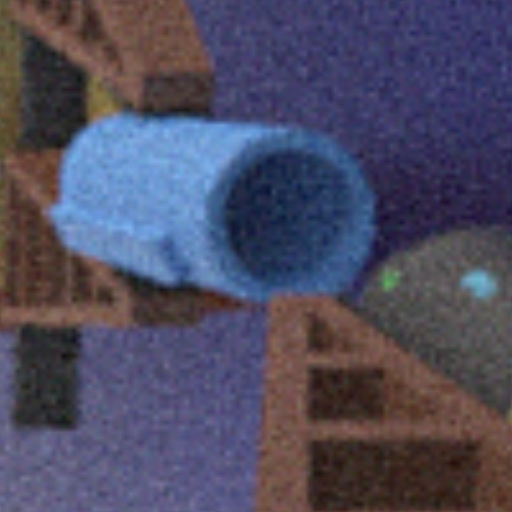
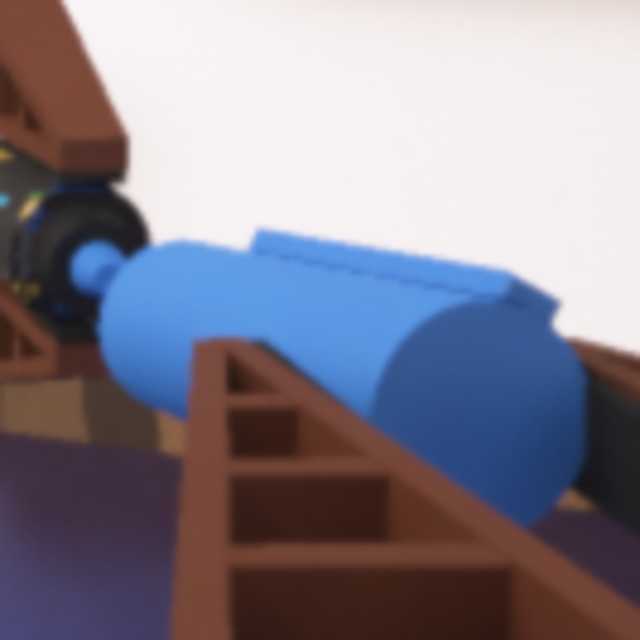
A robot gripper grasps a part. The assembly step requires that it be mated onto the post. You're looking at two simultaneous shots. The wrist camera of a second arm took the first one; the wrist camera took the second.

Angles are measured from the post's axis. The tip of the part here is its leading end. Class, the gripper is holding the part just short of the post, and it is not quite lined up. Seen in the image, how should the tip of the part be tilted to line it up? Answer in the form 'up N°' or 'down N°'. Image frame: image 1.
down 8°
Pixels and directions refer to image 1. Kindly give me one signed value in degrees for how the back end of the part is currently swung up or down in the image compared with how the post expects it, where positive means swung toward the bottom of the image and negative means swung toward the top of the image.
+8°
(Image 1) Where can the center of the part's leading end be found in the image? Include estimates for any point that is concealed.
(290, 219)
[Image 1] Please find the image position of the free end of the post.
(408, 294)
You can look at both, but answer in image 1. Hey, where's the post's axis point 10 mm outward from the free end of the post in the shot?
(369, 265)
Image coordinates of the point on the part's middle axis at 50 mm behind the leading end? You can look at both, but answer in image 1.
(136, 186)
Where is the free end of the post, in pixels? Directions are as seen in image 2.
(110, 279)
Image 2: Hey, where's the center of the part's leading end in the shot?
(180, 324)
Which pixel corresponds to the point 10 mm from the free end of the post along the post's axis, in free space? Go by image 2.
(132, 298)
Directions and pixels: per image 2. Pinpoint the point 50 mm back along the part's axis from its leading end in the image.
(457, 412)
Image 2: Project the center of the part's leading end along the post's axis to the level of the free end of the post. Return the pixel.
(110, 266)
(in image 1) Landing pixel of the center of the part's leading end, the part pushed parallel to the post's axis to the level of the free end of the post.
(389, 293)
